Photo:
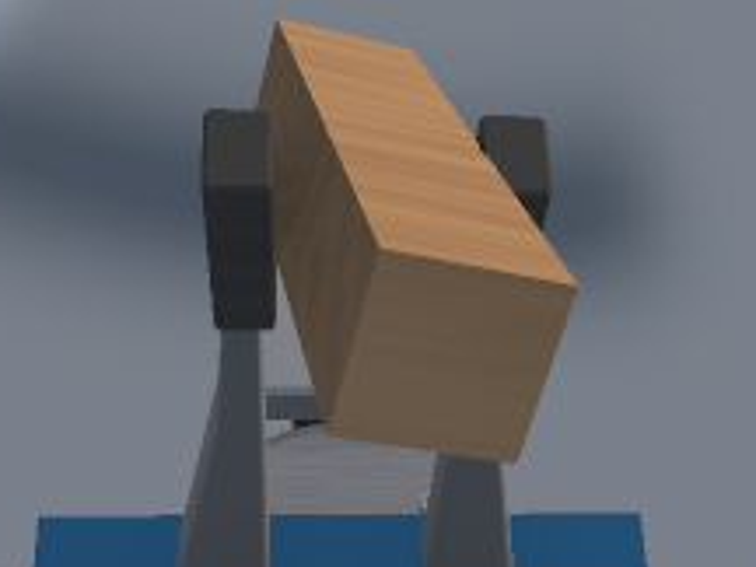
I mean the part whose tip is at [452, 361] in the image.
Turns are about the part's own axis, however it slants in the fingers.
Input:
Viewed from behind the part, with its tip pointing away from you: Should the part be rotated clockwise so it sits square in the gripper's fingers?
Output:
Yes
